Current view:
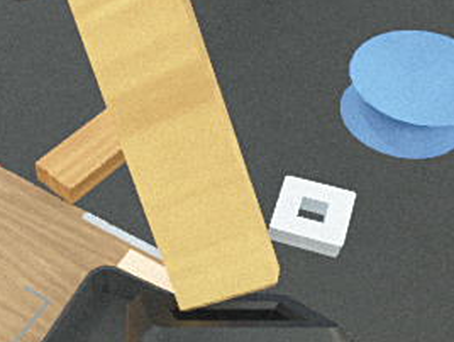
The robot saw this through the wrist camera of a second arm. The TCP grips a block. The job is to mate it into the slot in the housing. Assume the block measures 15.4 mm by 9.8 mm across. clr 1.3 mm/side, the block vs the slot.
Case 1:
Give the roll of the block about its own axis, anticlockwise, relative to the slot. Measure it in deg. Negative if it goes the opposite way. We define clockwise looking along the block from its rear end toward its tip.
-20
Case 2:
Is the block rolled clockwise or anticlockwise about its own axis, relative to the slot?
Clockwise
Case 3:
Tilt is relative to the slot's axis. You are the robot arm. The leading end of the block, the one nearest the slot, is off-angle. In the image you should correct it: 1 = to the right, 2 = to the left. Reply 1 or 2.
2
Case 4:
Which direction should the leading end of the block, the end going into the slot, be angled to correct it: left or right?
left
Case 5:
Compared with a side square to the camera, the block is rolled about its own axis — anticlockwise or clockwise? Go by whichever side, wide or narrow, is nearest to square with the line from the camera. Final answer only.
Clockwise
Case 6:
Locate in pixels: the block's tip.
(231,292)
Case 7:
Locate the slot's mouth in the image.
(230,310)
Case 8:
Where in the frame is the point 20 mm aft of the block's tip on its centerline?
(190,174)
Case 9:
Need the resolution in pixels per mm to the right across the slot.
6.3
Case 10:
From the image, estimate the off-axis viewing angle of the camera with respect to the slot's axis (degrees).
78°
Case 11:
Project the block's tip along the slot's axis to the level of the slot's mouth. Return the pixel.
(231,310)
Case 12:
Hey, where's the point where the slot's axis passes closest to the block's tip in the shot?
(231,292)
